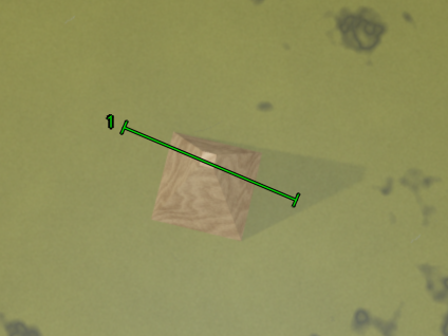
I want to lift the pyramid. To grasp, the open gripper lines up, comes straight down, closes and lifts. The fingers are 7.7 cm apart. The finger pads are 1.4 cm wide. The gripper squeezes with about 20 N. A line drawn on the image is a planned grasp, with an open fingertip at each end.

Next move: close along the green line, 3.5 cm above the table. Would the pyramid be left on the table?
No
